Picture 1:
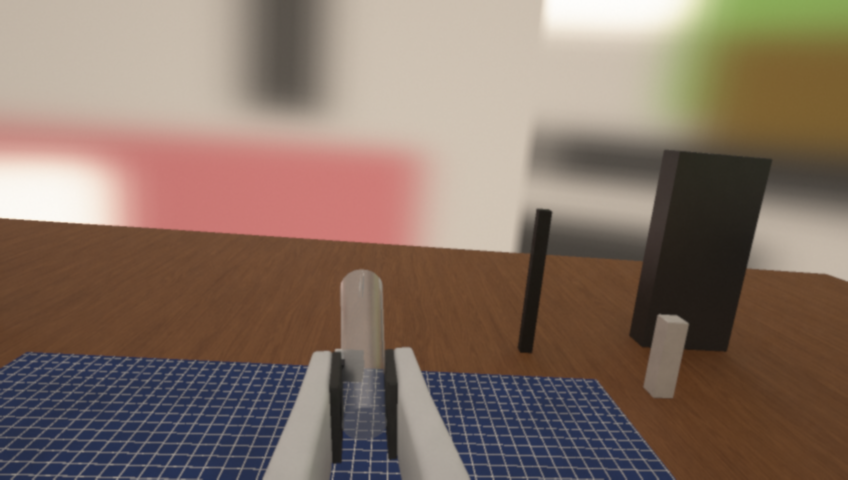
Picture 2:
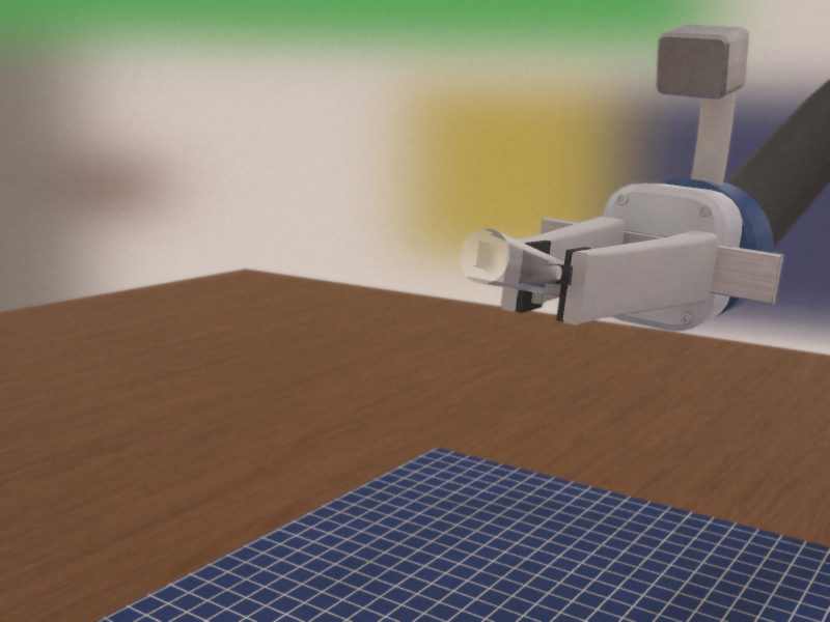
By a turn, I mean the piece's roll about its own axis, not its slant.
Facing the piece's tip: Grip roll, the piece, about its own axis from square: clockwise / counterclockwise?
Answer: counterclockwise

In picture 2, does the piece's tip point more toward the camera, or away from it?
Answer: toward

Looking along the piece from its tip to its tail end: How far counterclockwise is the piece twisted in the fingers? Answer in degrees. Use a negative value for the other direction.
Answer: 6
